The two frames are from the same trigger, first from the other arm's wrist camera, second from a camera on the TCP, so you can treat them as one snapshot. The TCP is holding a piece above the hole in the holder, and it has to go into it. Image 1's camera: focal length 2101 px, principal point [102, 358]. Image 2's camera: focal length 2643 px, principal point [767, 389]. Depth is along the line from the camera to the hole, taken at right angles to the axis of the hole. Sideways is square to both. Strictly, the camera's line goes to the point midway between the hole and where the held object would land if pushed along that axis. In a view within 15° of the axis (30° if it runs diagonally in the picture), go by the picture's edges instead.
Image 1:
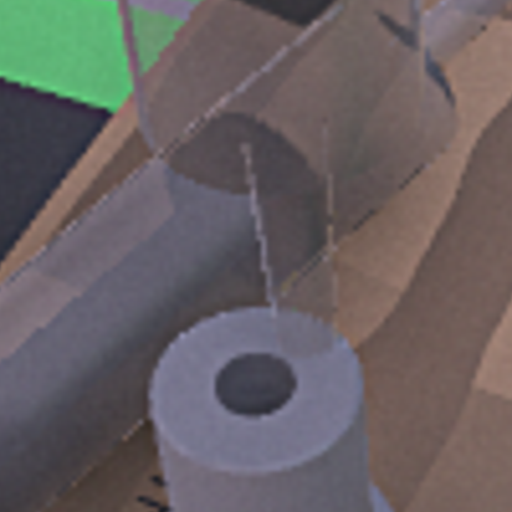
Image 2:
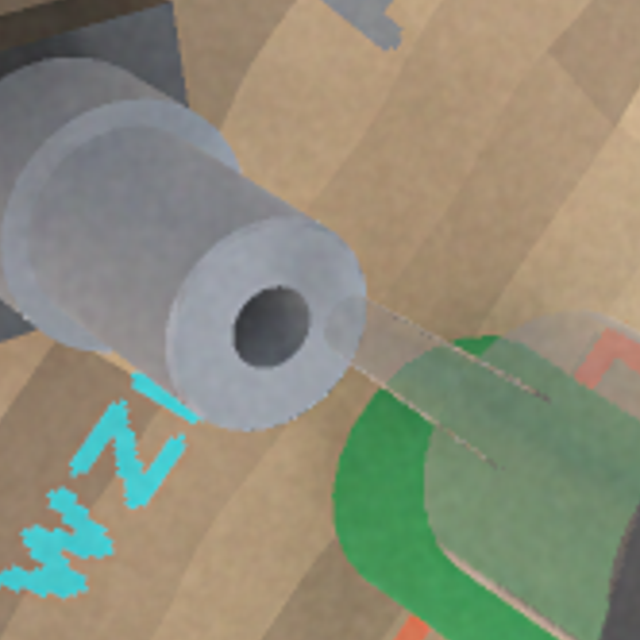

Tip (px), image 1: [306, 335]
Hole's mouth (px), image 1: [255, 384]
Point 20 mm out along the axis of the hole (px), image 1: [227, 188]
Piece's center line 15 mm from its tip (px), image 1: [289, 182]
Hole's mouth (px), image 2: [271, 327]
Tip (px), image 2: [352, 325]
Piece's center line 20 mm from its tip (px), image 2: [522, 433]
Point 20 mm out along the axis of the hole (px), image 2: [434, 440]
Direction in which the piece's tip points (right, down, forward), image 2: [-0.63, -0.35, 0.69]
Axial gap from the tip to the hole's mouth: 3.4 mm
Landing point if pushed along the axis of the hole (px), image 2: [325, 308]
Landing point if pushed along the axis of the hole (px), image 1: [309, 365]

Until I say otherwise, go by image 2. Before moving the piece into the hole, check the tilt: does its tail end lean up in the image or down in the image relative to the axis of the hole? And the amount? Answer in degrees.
1° up

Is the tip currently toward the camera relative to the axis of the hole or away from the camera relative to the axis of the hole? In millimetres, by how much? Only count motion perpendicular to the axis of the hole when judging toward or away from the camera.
2.8 mm away

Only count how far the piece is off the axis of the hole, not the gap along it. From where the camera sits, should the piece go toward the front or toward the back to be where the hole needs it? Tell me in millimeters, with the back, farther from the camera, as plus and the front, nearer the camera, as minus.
-2.8 mm

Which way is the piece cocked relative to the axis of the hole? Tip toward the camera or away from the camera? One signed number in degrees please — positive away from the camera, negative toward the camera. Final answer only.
+1

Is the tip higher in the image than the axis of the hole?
Yes

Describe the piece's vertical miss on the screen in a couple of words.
Too far up
